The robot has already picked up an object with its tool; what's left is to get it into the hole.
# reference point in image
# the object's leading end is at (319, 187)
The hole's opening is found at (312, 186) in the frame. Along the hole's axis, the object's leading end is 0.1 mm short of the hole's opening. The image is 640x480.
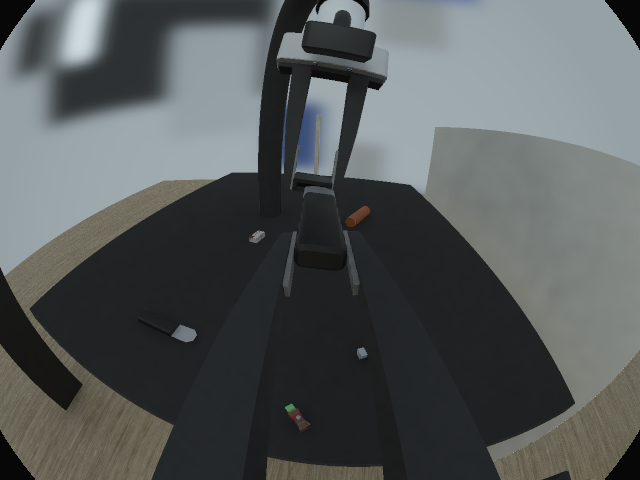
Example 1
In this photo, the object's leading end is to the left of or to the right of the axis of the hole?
Right
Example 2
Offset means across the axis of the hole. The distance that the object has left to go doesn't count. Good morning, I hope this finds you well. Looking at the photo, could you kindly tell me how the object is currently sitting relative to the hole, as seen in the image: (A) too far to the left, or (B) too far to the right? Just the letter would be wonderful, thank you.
B
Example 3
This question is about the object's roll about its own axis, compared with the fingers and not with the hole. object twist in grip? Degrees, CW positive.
+9°
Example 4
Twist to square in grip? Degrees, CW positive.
-9°
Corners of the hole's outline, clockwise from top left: (297, 183), (327, 187), (326, 190), (297, 186)
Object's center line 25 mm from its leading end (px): (319, 195)
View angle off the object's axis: 16°
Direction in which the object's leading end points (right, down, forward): [-0.01, -0.48, 0.88]
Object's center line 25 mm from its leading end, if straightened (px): (319, 195)
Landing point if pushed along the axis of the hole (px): (319, 187)
